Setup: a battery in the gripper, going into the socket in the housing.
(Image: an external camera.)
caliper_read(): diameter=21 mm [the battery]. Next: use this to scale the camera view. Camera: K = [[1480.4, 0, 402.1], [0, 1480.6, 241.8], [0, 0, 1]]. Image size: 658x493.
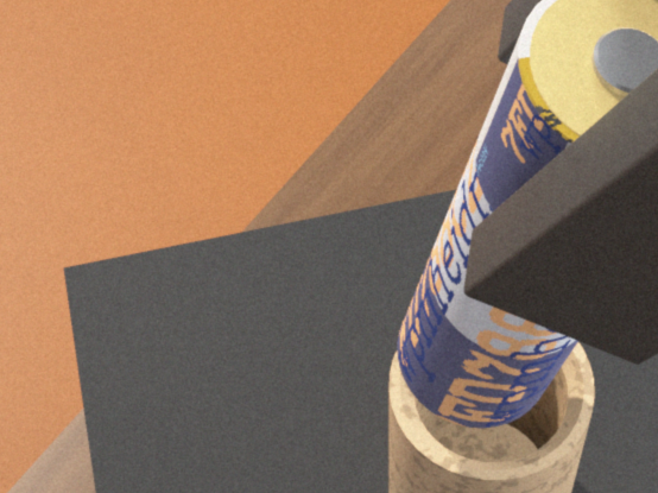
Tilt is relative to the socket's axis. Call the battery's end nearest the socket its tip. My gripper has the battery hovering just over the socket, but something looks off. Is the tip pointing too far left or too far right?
Too far left.
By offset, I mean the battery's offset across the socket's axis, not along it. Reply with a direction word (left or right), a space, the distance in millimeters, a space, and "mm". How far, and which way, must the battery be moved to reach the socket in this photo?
right 2.9 mm
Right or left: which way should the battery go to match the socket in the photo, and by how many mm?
Right, 2.9 mm
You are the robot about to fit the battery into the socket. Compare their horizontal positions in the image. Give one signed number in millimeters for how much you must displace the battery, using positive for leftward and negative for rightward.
-2.9 mm
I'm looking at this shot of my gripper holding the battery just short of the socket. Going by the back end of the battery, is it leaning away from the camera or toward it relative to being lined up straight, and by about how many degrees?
Toward the camera, 4°
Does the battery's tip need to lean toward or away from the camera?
It needs to lean toward the camera.
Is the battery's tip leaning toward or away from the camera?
It's leaning away from the camera.
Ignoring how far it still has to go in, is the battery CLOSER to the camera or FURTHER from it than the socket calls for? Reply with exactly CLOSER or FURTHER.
CLOSER
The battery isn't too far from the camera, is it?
No, it isn't.
